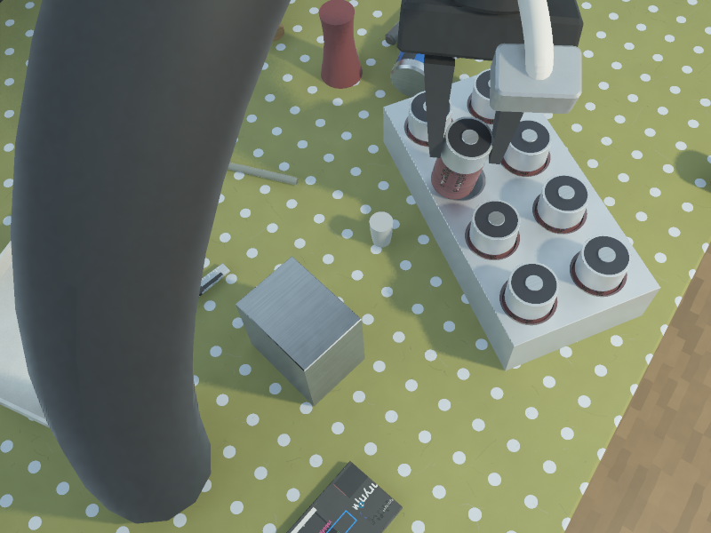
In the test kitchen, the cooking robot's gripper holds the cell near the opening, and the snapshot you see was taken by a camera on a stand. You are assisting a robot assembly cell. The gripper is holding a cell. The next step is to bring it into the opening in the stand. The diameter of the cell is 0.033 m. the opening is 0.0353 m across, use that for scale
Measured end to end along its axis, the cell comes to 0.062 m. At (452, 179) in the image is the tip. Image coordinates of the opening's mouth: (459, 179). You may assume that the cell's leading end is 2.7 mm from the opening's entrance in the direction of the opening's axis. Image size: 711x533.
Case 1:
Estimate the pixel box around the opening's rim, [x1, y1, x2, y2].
[435, 160, 483, 198]

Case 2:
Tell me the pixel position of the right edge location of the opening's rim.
(483, 181)

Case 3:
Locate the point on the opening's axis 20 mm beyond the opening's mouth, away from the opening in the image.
(461, 163)

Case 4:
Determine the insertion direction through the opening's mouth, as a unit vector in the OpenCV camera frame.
[0.04, 0.48, 0.88]

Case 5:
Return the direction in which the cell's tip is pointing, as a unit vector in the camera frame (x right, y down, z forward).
[-0.07, 0.36, 0.93]

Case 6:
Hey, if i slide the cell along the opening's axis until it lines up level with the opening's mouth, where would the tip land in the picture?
(452, 181)

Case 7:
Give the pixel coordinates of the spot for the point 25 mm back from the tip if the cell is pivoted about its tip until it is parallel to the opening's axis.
(455, 159)

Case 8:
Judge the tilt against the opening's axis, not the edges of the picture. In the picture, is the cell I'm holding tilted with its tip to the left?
Yes

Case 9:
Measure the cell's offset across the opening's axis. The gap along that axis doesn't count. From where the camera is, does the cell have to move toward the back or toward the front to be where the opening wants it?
back

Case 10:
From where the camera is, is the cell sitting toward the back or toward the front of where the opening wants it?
front

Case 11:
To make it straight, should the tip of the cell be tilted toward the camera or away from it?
The tip should be tilted 6° toward the camera.

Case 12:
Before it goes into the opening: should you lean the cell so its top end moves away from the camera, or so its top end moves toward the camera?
away
